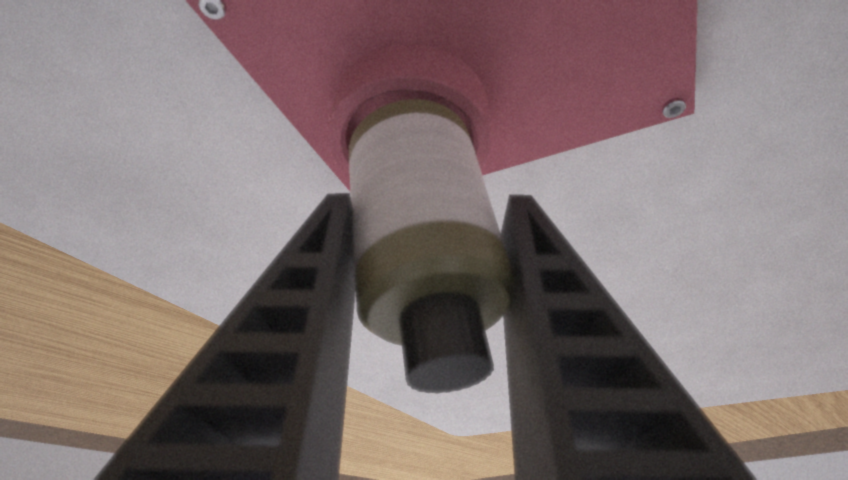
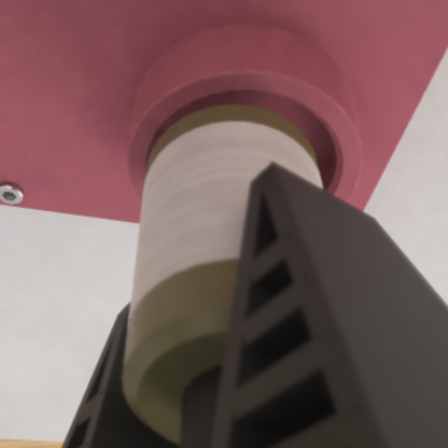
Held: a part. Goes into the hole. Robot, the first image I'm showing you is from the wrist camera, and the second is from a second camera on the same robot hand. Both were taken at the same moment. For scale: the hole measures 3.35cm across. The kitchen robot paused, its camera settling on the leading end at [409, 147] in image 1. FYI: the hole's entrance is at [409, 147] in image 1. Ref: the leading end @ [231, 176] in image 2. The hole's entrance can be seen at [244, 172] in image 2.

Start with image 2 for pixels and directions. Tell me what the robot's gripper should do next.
Tilt the part's rear end 2.0° left and 9.1° away from the camera, pivoting on its leading end. Shift the part 2.2 mm right and 1.7 mm away from the camera. Then push it straight in.
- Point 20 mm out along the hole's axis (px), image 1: [406, 206]
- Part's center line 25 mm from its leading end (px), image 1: [422, 220]
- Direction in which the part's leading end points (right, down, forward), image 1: [-0.13, -0.76, 0.63]
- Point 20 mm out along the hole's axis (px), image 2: [244, 257]
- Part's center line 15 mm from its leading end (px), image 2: [234, 229]
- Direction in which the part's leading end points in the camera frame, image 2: [-0.02, -0.71, 0.71]
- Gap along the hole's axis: 2.9 mm
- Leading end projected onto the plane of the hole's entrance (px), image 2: [232, 165]
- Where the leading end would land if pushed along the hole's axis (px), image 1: [409, 139]
